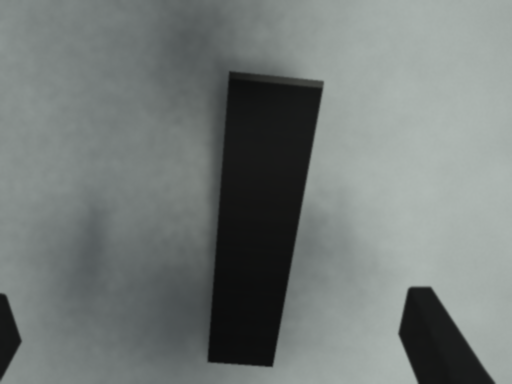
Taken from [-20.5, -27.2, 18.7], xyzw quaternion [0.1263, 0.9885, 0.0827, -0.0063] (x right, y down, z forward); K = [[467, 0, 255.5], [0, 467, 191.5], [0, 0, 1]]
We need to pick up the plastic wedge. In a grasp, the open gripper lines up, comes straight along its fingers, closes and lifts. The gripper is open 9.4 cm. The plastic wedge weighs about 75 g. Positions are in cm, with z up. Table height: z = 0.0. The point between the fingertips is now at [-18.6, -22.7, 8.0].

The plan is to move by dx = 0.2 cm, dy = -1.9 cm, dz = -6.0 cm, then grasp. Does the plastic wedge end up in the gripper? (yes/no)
yes

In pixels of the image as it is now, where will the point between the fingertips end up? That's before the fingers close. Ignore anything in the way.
[201, 197]

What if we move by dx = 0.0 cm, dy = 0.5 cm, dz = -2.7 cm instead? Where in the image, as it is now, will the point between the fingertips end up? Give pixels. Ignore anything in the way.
[221, 292]
